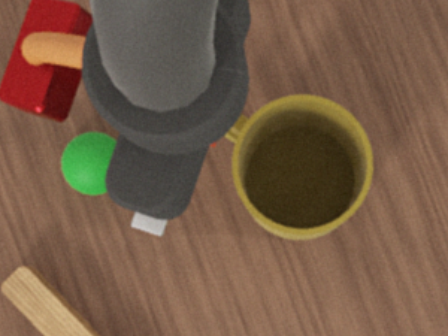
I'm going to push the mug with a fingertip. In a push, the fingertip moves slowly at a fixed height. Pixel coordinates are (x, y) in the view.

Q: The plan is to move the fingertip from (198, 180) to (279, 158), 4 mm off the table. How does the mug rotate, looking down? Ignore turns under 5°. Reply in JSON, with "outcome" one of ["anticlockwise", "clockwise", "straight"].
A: {"outcome": "clockwise"}
